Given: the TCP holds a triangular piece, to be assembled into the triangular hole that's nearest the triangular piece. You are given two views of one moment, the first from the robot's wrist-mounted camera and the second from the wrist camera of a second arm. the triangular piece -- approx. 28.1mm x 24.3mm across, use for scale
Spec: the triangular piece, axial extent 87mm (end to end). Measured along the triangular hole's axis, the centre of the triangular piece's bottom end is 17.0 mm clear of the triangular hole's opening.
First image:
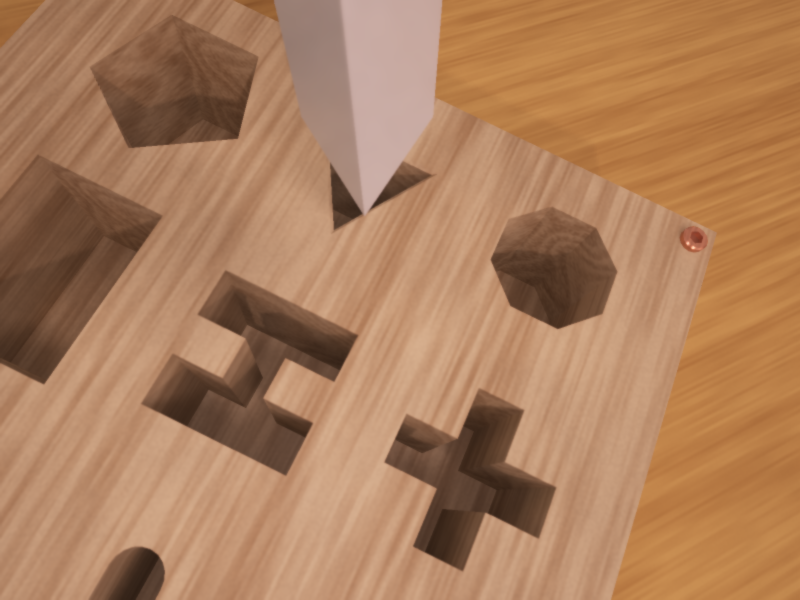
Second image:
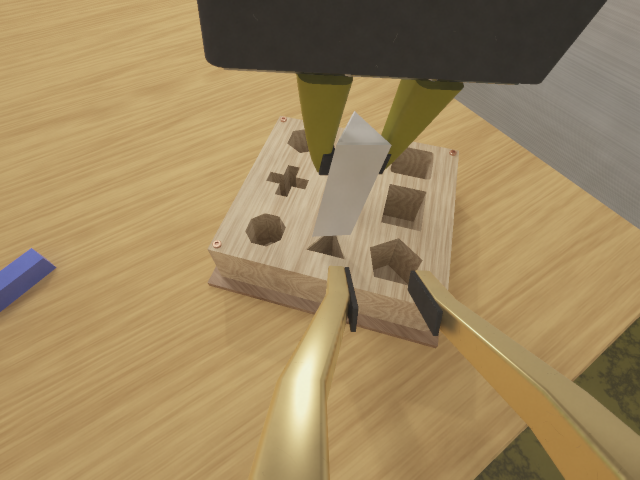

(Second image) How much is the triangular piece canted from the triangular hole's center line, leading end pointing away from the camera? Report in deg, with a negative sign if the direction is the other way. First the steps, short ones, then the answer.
If it were straight, the triangular piece would be seen about 35° from end-on
It's seen about 34° from end-on
Its tail end leans 35 - 34 = 1° toward the camera, so its leading end points away from the camera
Answer: 1
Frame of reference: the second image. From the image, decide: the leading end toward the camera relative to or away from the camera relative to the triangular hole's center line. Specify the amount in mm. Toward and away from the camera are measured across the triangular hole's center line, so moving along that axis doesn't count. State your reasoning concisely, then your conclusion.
The second image: leading end at (329, 226), triangular hole at (328, 244)
The first image: leading end at (366, 150), triangular hole at (365, 173)
Let g be the gap along the axis, d the offset away from the second image's camera, and s the offset to the right in the second image
s ≈ -0.1 mm
In the second image it looks 12.9 mm out along the axis: 0.53 g + 0.85 d = 12.9
In the first image it looks 4.7 mm out along the axis: 0.51 g - 0.85 d + 0.1 s = 4.7
Solving: g = 16.9 mm, d = 4.6 mm
Answer: 4.6 mm away
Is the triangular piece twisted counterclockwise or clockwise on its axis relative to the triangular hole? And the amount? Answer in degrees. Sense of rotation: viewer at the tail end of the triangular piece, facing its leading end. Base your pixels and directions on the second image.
25° counterclockwise
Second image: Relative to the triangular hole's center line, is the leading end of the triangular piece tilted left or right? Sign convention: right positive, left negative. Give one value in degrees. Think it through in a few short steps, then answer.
Leading end at (329, 226)
50 mm back along its center line: (344, 181)
If it were straight, that would be at (332, 178)
The difference has a component of 12.3 px right
At about 1.7 px/mm, that's 12.3 / 1.7 = 7.2 mm
Its tail end leans asin(7.2 / 50) = 8° that way, so its leading end points left
Answer: -8
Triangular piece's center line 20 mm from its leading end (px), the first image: (360, 81)
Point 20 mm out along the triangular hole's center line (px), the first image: (372, 123)
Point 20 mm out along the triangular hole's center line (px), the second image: (329, 229)
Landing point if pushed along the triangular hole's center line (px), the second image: (328, 239)
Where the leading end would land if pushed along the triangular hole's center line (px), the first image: (360, 190)
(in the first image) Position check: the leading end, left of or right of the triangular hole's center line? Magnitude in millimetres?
0.5 mm left
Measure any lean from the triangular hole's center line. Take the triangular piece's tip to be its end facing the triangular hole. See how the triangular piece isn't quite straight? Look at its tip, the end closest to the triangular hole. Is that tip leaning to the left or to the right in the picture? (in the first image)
Right
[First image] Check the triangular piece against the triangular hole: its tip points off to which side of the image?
Right
